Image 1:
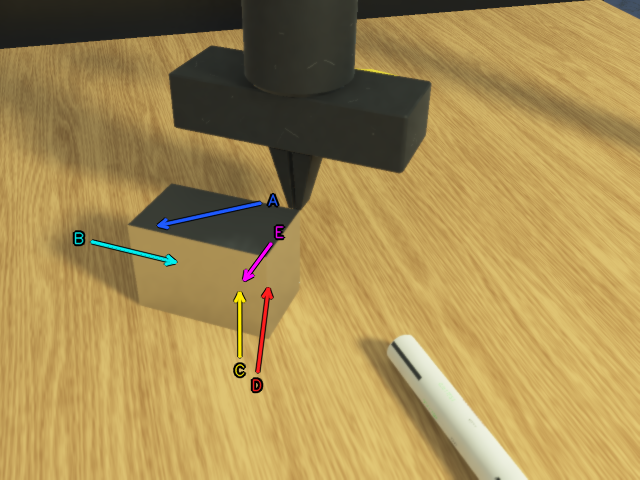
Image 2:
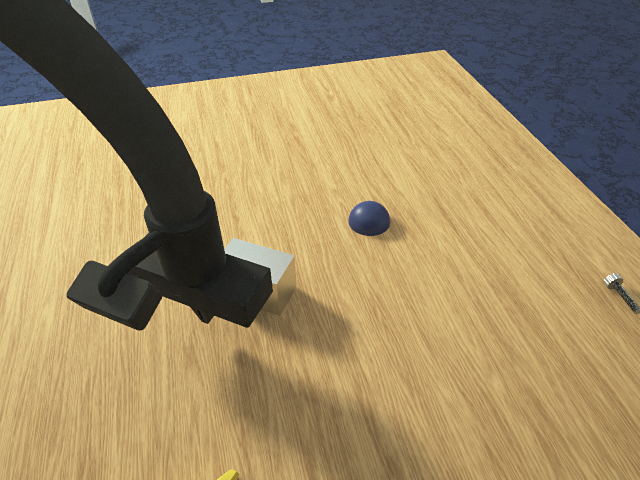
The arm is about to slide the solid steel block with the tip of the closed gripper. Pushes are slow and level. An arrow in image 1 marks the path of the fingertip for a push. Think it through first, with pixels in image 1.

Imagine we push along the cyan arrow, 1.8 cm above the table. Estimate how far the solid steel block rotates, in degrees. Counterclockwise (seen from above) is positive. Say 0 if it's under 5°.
Center of mass: [218, 258]
Path: [92, 241] to [174, 262]
Looking along the push, its line passes 0.1 cm right of the center of mass.
That leaves almost no lever to turn it.
Answer: 0
